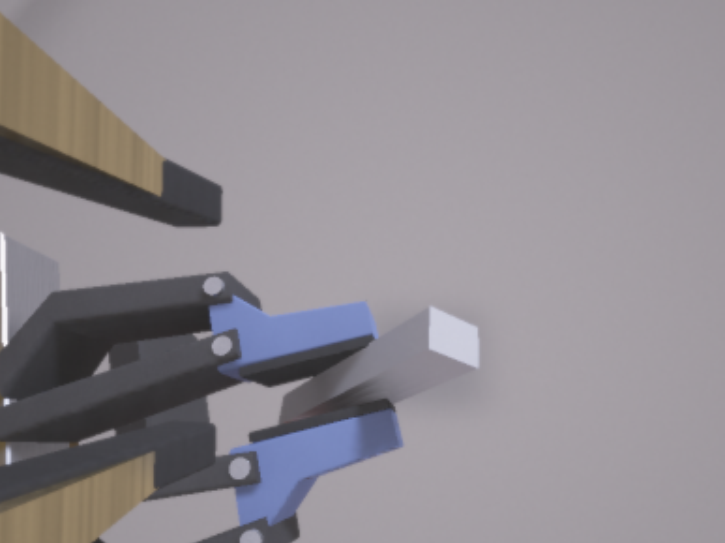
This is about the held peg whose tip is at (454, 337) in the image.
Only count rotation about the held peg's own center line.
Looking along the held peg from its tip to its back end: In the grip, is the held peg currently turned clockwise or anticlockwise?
Clockwise
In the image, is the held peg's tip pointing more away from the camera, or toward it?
Toward
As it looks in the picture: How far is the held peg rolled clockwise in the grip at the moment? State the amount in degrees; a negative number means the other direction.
22
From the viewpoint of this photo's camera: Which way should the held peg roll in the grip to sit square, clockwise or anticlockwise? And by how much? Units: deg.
22° anticlockwise
